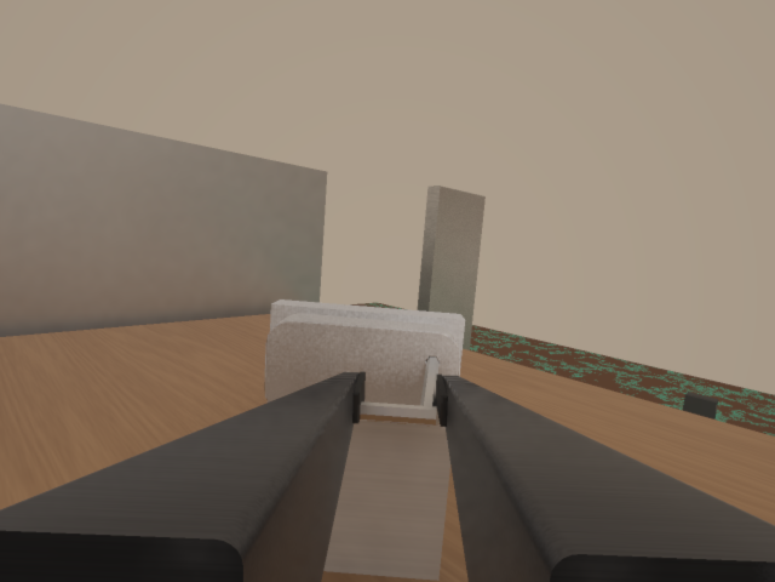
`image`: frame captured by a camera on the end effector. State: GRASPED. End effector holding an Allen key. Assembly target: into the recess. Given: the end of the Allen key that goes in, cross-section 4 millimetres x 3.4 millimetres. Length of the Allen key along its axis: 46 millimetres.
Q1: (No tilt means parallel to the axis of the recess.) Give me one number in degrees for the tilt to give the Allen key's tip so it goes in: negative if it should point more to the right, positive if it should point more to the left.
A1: +6°
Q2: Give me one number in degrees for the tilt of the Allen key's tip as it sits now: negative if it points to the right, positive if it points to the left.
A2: -6°
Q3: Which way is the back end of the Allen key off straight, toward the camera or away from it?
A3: Toward the camera, by 2°.
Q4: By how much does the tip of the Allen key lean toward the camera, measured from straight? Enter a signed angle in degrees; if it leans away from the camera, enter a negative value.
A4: -2°
